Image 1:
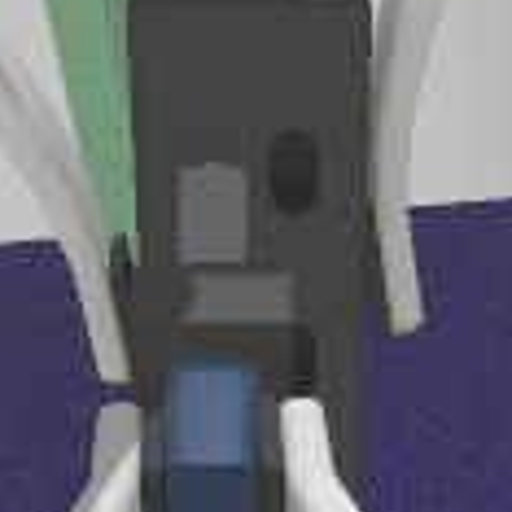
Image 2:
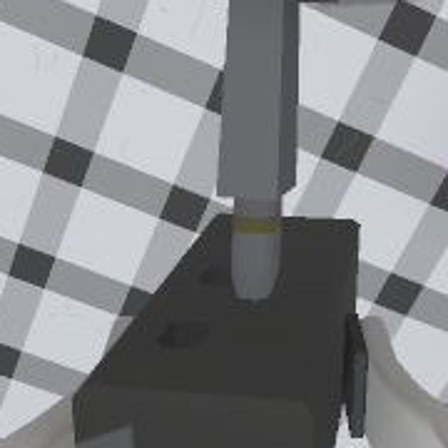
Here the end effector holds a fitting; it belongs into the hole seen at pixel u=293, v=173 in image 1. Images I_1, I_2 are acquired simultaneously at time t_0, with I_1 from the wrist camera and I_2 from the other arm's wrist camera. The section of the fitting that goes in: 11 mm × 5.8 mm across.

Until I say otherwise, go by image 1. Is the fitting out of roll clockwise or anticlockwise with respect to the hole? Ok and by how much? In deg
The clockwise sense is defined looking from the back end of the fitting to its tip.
0°
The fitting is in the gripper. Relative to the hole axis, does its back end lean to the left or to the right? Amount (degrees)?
1° left
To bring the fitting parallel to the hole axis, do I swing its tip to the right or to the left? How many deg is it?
1° left
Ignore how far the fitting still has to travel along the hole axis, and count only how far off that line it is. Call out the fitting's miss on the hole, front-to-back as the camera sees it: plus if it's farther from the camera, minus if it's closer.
-1 mm
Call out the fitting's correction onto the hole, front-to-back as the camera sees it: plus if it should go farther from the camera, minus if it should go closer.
+1 mm
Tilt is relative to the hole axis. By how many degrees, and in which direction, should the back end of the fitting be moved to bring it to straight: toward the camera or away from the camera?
8°, toward the camera
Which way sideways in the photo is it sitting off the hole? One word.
left
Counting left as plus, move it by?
-10 mm
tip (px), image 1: (215, 189)
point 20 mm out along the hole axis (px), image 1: (301, 231)
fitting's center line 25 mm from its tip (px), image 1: (214, 294)
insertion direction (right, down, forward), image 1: [-0.02, -0.53, 0.85]
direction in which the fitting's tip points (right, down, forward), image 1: [-0.01, -0.64, 0.77]
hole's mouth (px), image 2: (184, 332)
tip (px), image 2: (254, 293)
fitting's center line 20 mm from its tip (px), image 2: (260, 143)
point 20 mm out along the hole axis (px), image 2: (181, 192)
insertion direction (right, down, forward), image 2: [0.00, 0.91, 0.41]
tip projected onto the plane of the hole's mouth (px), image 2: (254, 338)
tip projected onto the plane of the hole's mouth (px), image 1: (215, 171)
